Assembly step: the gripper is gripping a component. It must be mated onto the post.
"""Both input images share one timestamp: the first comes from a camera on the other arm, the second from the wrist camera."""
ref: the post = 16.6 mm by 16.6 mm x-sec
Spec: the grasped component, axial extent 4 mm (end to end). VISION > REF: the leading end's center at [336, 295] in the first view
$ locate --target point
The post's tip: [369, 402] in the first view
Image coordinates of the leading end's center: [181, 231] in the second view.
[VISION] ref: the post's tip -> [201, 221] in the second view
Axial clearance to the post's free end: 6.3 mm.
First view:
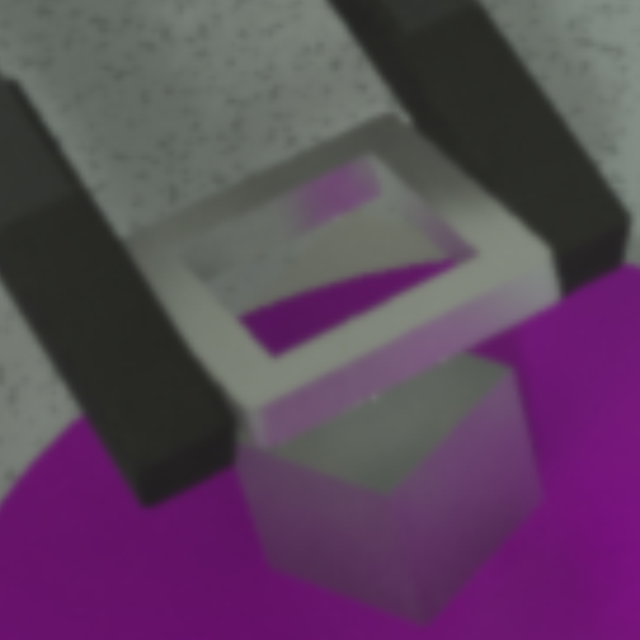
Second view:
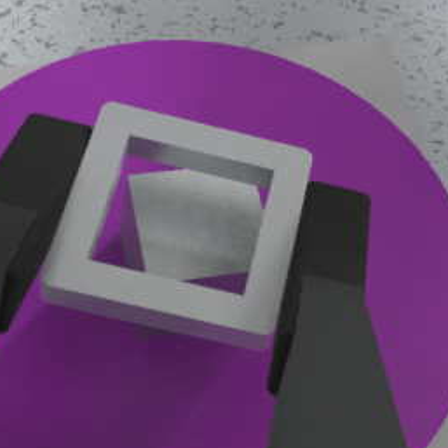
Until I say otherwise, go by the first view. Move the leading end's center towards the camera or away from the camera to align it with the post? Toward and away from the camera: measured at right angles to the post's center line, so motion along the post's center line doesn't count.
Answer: towards
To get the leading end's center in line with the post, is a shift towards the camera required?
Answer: yes
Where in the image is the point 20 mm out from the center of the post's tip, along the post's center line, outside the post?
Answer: [312, 202]
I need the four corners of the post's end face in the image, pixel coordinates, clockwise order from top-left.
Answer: [226, 438], [352, 316], [512, 367], [388, 495]
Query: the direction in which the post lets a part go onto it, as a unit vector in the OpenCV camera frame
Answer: [0.15, 0.72, 0.68]
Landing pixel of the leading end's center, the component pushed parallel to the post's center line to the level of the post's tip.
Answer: [353, 355]
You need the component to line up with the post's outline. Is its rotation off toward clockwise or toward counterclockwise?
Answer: It's off toward clockwise.
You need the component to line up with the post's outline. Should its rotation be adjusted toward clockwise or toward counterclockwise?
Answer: It should be adjusted toward counterclockwise.
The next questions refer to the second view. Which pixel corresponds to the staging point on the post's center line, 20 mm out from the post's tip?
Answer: [221, 130]
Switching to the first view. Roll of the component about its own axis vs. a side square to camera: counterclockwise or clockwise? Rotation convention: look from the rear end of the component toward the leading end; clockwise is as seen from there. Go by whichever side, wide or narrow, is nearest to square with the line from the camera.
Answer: counterclockwise
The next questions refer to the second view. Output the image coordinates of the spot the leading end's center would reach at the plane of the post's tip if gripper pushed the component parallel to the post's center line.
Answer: [176, 258]
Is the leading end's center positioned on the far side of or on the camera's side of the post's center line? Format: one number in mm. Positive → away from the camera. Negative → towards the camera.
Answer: -6.2
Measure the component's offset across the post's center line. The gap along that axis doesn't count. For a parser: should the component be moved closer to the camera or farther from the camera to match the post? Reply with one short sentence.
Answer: It should be moved farther from the camera.
